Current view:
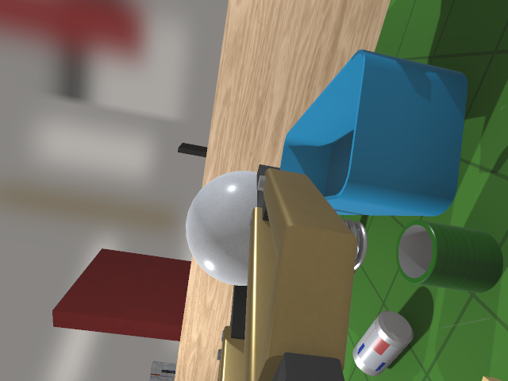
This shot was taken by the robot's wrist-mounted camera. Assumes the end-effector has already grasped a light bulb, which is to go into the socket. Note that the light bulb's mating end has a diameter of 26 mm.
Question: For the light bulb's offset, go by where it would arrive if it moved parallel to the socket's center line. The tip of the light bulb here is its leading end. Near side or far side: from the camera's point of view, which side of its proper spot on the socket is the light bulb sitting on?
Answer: Far side
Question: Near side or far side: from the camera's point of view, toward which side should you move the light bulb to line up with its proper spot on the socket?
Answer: Near side
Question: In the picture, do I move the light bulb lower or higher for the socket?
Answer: Move it higher in the picture.
